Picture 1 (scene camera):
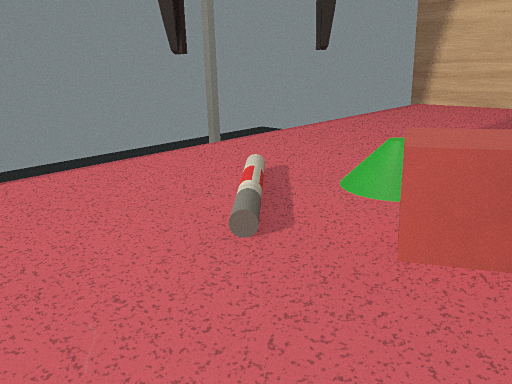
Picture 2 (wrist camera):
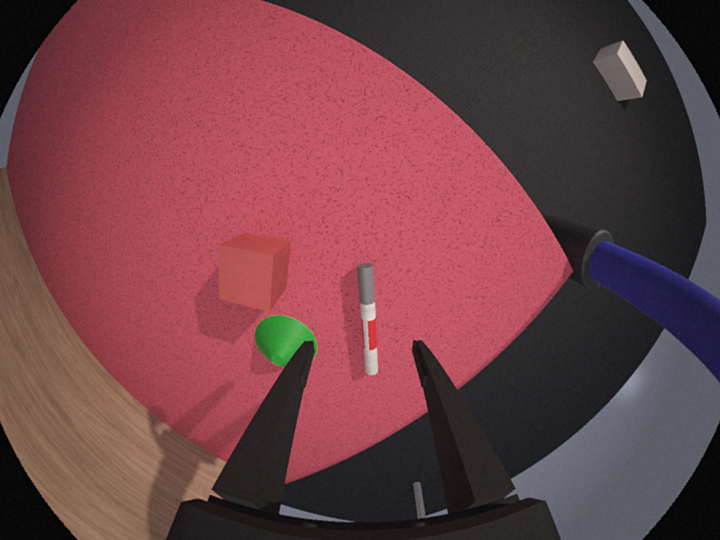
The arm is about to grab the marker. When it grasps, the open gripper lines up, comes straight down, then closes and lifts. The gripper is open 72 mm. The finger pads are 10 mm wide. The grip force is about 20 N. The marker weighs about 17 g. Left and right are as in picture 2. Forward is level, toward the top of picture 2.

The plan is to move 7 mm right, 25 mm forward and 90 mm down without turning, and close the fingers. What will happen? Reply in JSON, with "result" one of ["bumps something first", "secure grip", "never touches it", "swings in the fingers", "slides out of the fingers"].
{"result": "secure grip"}

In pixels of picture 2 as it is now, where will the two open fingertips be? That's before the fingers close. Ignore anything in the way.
(334, 272) and (404, 272)

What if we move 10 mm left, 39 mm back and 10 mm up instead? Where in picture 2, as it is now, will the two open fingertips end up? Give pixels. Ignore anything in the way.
(304, 390) and (395, 391)

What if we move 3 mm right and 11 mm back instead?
(319, 357) and (413, 356)
